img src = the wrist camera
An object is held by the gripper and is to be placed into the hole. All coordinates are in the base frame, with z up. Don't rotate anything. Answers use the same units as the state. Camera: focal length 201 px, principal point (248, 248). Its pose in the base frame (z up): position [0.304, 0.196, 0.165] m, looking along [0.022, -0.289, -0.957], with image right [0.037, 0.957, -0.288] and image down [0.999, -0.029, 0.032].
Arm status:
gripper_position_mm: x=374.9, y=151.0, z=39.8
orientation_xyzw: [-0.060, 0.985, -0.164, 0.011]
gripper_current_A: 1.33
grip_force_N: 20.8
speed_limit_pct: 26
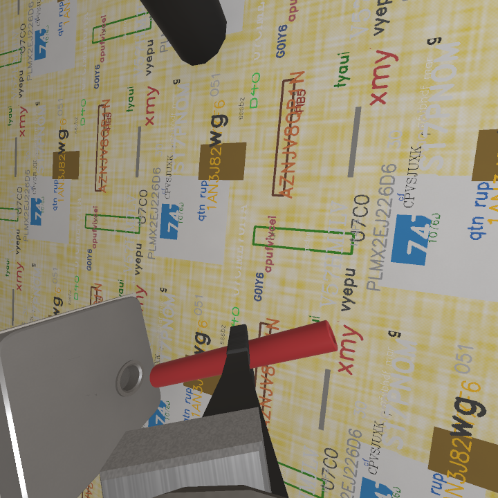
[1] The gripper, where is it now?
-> x=374.9, y=151.0, z=39.8
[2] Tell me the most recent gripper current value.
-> 1.33 A
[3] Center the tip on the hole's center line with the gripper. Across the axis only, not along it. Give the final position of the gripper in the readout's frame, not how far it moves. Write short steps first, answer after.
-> Now at x=374.9, y=151.0, z=39.8
Move by x=-0.4, y=-0.1, z=0.5
x: 374.9 - 0.4 = 374.5
y: 151.0 - 0.1 = 150.9
z: 39.8 + 0.5 = 40.3
Final answer: x=374.5, y=150.9, z=40.3
